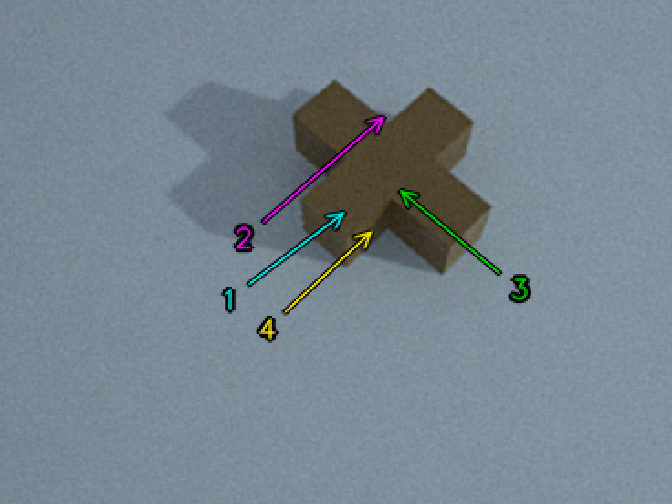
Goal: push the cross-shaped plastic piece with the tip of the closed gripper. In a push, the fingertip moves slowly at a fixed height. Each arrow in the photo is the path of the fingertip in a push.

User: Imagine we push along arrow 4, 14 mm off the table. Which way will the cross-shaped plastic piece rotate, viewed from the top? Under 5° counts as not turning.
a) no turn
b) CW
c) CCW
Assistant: c
